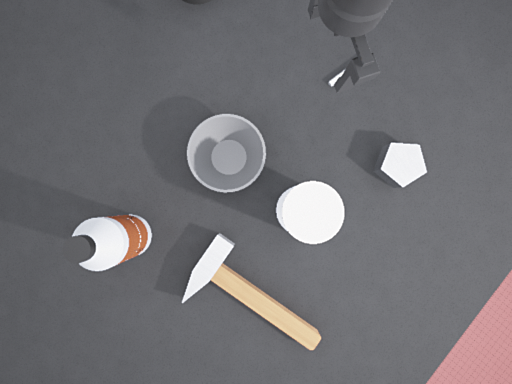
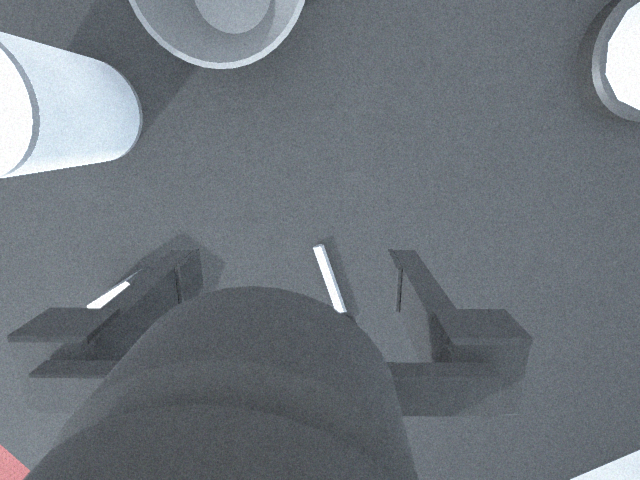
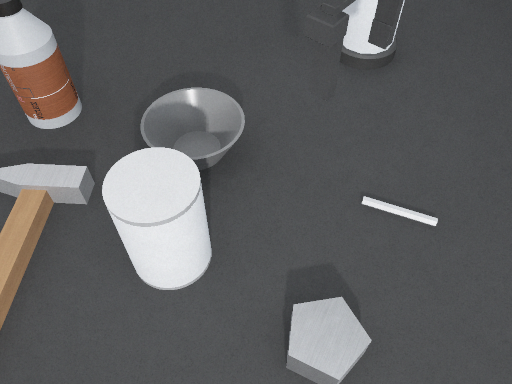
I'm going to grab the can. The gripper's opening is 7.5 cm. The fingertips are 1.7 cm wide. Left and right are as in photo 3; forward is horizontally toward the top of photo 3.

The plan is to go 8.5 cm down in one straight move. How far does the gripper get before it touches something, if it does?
All the way
